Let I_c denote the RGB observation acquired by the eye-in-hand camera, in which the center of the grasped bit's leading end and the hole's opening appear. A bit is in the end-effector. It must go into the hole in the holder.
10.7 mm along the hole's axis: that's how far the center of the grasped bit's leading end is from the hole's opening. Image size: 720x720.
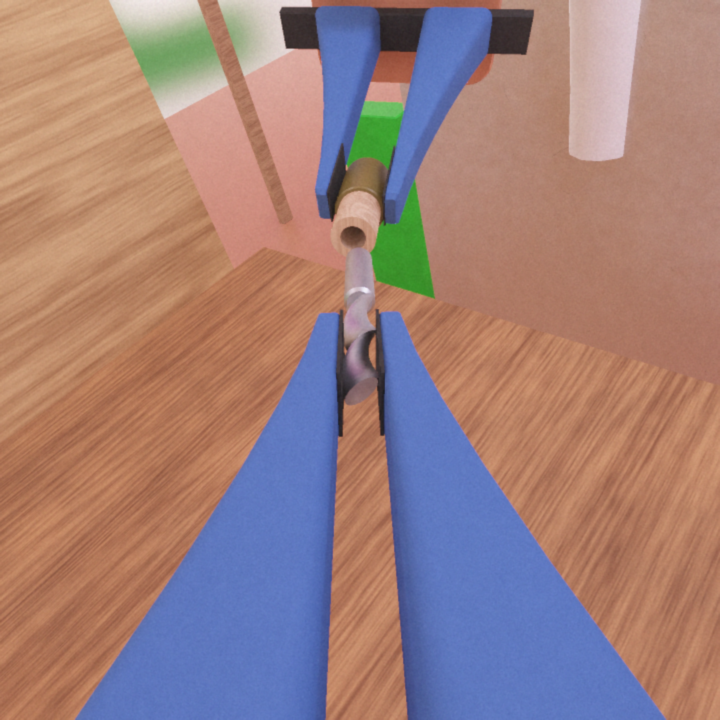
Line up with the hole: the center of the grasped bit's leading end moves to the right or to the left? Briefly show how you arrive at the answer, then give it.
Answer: Leading end at (358, 259), hole at (353, 238)
Gap along the axis ≈ 10.7 mm
Pushed straight in, it lands at (362, 242)
Its miss has a component of 10.2 px to the right
Scale that way ≈ 3.22 px/mm
Offset = 10.2 / 3.22 = 3.2 mm
Answer: Left

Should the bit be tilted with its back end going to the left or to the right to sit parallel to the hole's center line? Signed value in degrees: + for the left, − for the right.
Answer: 4

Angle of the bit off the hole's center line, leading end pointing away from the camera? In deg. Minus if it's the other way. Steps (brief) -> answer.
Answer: Leading end at (358, 259)
50 mm back along its center line: (360, 335)
If it were straight, that would be at (334, 370)
The difference has a component of 36.6 px nearer to the camera
At about 3.47 px/mm, that's 36.6 / 3.47 = 10.5 mm
Its back end leans asin(10.5 / 50) = 12° that way, so its leading end points further from the camera
Answer: 12

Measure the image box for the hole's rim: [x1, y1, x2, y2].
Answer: [340, 226, 365, 249]

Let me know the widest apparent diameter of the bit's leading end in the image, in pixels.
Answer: 21

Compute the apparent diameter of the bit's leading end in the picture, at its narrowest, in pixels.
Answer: 20

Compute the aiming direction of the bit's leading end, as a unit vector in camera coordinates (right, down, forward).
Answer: [0.00, -0.49, 0.87]
